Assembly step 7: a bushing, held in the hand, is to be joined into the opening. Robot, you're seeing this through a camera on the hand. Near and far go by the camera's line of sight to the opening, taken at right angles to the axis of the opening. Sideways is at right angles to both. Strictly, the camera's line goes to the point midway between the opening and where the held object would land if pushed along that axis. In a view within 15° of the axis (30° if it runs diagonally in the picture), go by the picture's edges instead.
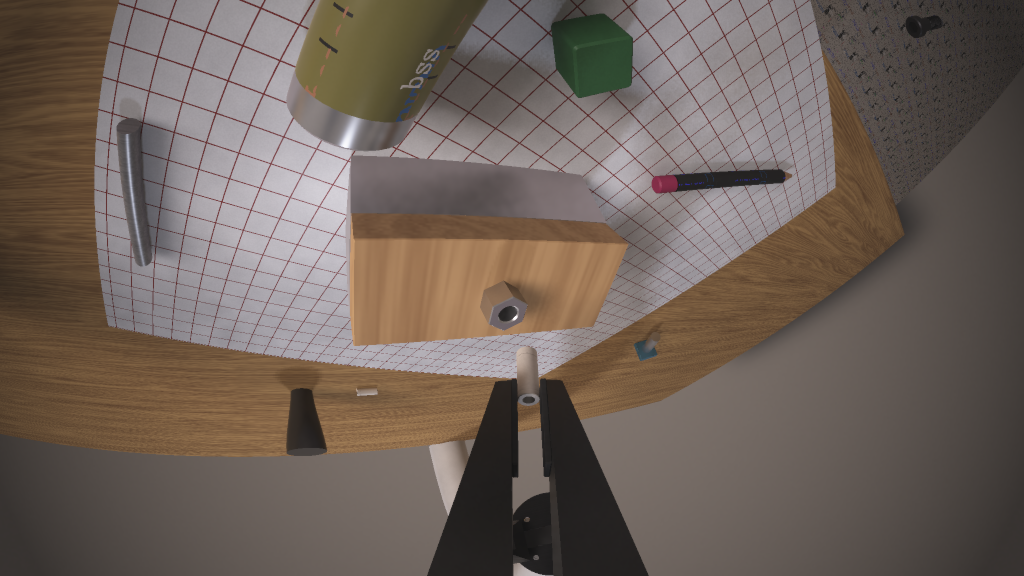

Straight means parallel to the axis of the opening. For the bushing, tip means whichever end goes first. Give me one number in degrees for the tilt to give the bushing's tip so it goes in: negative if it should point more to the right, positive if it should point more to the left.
+20°
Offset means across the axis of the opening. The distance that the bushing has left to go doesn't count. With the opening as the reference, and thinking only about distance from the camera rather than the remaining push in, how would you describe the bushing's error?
Further from the camera than the target
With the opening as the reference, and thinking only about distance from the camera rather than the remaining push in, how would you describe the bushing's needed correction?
Closer to the camera
